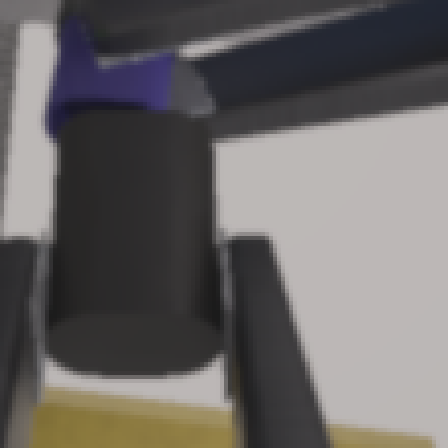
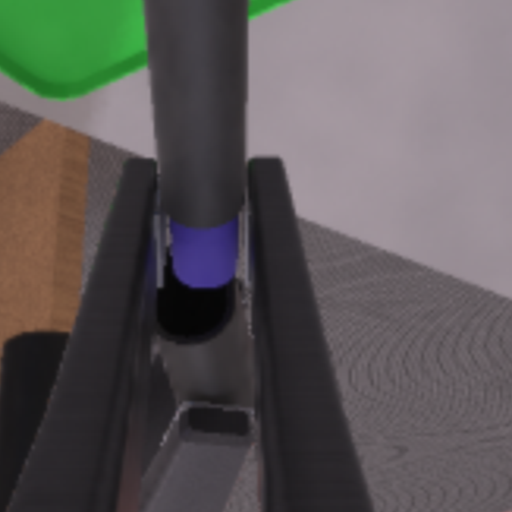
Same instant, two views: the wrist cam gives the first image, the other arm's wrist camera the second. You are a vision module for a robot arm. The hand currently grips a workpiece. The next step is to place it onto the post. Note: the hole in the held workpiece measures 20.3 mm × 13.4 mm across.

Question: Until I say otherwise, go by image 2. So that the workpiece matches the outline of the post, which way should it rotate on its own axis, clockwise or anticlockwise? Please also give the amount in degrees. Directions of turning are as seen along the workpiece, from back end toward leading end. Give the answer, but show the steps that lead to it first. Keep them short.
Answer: Across its leading end, its midline runs from (147, 294) to (234, 282)
Matched to the post, that would run from (147, 293) to (234, 283)
So it's rolled about 2° clockwise
Final answer: anticlockwise, 2°
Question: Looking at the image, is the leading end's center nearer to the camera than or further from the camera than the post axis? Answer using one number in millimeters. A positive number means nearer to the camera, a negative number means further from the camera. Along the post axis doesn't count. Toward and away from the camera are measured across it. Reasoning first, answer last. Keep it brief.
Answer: Image 2: leading end at (190, 288), post at (204, 242)
Image 1: leading end at (135, 143), post at (103, 126)
Let g be the gap along the axis, d the offset away from image 2's camera, and s the offset to the right in image 2
s ≈ -3.0 mm
In image 2 it looks 8.3 mm out along the axis: 0.53 g - 0.85 d - 0.01 s = 8.3
In image 1 it looks 1.9 mm out along the axis: 0.68 g + 0.1 d + 0.72 s = 1.9
Solving: g = 6.8 mm, d = -5.5 mm
Final answer: 5.5
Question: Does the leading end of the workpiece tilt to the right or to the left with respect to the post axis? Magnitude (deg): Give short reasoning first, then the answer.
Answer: Leading end at (190, 288)
30 mm back along its center line: (215, 371)
If it were straight, that would be at (194, 361)
The difference has a component of 20.0 px to the right
At about 4.82 px/mm, that's 20.0 / 4.82 = 4.1 mm
Its back end leans asin(4.1 / 30) = 8° that way, so its leading end points to the left
Final answer: left, 8°
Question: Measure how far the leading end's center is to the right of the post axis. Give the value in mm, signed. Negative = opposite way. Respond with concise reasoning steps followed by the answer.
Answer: Leading end at (190, 288), post at (204, 242)
Gap along the axis ≈ 6.7 mm
Pushed straight on, it lands at (189, 269)
Its miss has a component of 16.5 px to the left
Scale that way ≈ 5.43 px/mm
Offset = 16.5 / 5.43 = 3.0 mm
Final answer: -3.0
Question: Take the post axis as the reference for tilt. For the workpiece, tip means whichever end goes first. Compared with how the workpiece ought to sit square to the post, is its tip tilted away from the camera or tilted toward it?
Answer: Away from the camera
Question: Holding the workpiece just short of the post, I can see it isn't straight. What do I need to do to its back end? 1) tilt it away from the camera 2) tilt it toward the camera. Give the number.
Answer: 1
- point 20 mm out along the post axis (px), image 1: (88, 221)
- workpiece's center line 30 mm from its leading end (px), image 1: (133, 320)
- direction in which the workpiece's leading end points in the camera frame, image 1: [-0.01, -0.73, 0.68]
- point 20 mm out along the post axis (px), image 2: (206, 296)
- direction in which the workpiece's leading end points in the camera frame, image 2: [-0.14, -0.74, -0.66]
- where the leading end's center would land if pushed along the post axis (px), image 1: (139, 113)
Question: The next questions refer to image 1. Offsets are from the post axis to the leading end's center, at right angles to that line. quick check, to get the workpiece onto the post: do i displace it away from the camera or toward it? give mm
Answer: away from the camera, 3.7 mm
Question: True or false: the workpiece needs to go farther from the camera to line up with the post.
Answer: True
